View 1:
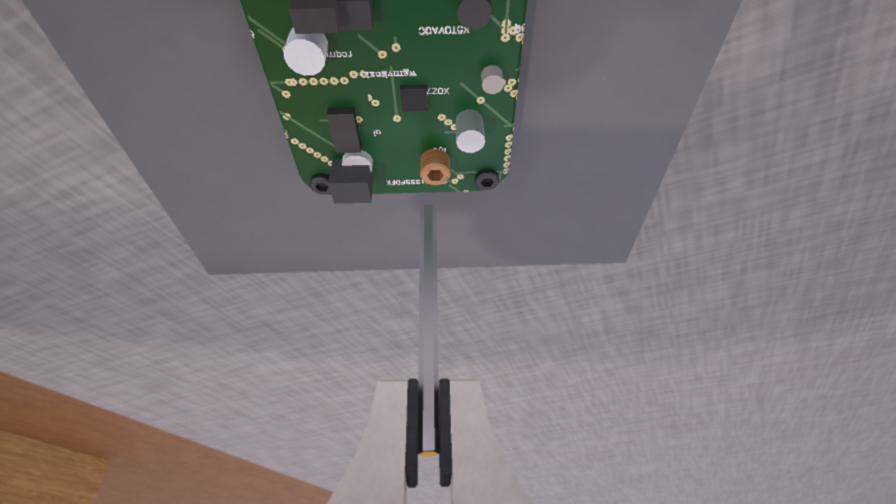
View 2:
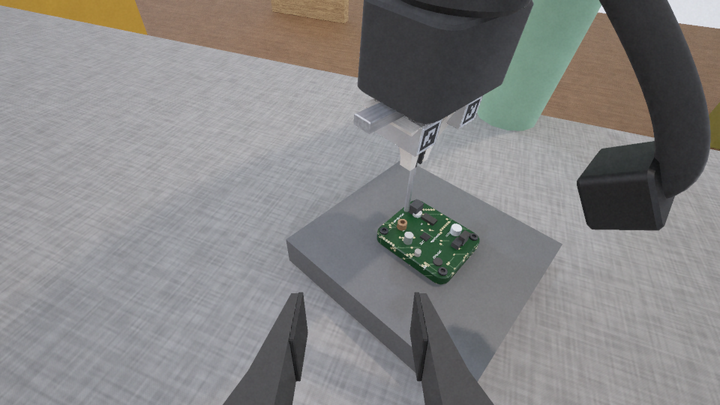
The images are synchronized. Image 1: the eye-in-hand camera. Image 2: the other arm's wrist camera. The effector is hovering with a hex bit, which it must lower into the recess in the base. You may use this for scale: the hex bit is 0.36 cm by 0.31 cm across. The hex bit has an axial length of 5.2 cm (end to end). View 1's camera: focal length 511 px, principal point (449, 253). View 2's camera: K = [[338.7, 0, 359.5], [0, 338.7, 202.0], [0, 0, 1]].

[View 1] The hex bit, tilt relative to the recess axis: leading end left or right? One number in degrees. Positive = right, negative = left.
0
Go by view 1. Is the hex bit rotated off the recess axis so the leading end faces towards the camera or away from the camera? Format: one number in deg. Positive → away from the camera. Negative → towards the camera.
-1
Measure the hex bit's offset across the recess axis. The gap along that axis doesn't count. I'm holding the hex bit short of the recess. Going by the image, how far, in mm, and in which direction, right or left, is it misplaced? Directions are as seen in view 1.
2 mm, left
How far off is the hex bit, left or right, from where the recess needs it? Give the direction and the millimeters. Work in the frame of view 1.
2 mm left
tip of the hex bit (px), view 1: (428, 209)
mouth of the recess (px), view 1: (435, 175)
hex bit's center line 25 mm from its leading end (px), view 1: (428, 307)
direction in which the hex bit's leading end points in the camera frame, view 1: [-0.03, -0.81, 0.59]
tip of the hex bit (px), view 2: (406, 210)
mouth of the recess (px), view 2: (402, 221)
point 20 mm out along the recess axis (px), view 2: (406, 201)
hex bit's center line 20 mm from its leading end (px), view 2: (409, 188)
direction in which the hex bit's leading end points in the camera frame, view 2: [-0.03, 0.73, 0.68]
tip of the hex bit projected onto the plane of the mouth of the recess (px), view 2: (404, 220)
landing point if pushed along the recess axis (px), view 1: (428, 175)
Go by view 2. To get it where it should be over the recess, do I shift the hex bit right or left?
left
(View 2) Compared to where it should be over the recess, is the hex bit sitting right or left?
right
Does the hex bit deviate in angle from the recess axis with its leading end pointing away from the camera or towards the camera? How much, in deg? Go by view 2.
1 degree towards
